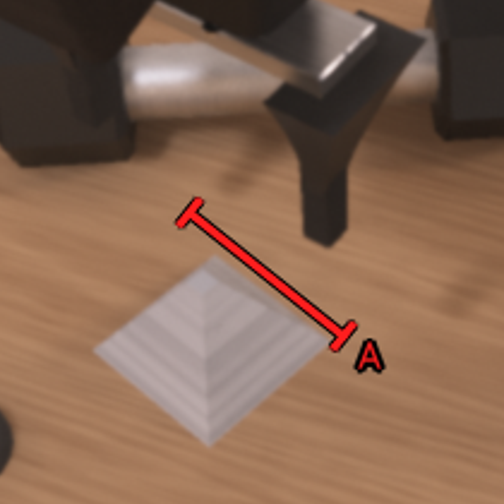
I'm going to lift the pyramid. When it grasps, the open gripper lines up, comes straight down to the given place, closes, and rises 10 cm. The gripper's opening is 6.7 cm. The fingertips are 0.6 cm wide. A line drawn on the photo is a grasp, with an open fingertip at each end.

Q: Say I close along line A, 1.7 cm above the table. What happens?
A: The fingers miss it, and close on air.
